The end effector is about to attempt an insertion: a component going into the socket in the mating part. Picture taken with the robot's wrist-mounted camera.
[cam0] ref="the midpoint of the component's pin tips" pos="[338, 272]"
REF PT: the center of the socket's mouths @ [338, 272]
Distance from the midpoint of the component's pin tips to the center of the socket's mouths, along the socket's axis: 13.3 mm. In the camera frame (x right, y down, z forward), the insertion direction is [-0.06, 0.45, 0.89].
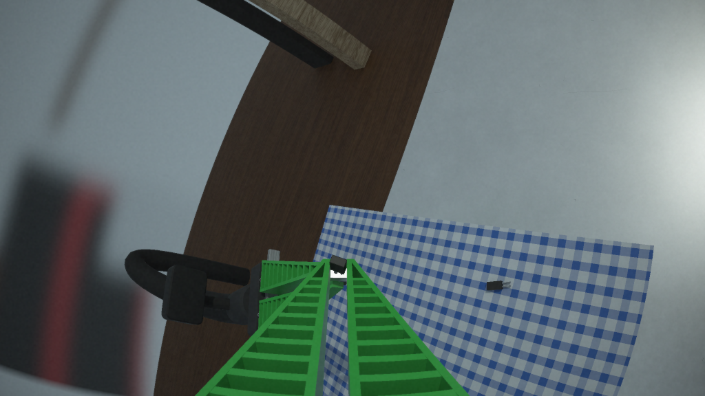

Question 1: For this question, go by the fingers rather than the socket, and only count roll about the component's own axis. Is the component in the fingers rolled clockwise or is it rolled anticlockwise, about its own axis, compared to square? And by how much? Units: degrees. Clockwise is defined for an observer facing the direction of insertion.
Can't tell exactly from this view: probably between 41° clockwise and 10° clockwise. A closer look or another angle would help.
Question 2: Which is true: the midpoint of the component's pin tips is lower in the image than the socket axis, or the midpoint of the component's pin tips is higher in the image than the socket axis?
lower
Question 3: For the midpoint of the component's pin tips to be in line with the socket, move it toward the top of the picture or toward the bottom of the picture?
up
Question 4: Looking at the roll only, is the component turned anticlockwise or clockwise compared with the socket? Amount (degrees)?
Can't tell exactly from this view: somewhere between 29° clockwise and 2° anticlockwise. I'd look again from closer, or from another side.
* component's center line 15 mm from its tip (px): [338, 265]
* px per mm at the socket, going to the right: 1.6
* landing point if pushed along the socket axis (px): [338, 277]
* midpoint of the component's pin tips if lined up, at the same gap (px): [339, 266]
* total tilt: 2°
